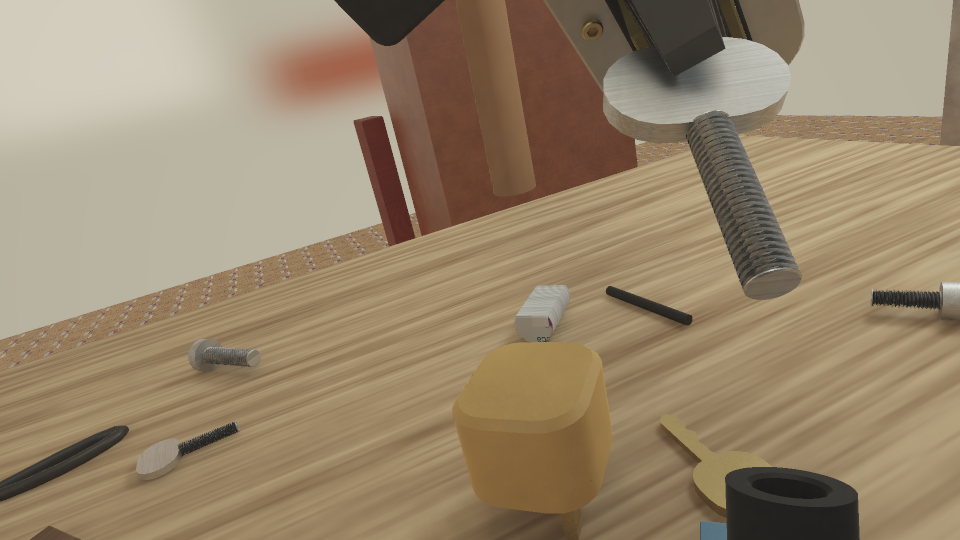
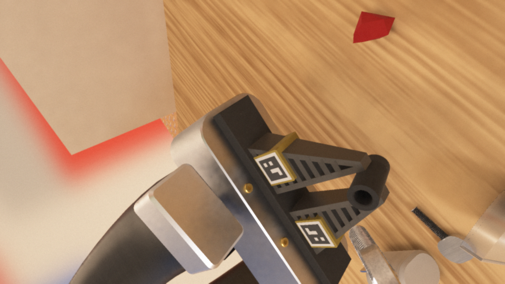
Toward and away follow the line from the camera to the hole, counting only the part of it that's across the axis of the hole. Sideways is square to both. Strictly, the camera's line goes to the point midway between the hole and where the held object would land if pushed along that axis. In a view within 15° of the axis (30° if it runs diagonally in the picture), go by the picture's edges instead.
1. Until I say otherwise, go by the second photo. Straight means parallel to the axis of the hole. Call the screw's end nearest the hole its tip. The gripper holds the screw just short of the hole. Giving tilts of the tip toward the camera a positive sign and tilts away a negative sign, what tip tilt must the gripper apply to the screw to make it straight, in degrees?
+28°

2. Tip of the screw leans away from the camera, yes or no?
Yes

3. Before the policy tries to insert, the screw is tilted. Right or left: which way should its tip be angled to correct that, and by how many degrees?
Right, 20 degrees

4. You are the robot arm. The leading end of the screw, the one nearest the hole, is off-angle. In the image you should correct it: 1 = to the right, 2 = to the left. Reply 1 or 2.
1

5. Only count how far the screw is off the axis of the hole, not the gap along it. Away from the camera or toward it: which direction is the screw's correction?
Away from the camera.

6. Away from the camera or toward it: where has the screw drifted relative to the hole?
Toward it

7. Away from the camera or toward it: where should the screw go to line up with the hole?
Away from it

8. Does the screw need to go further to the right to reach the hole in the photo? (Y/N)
N
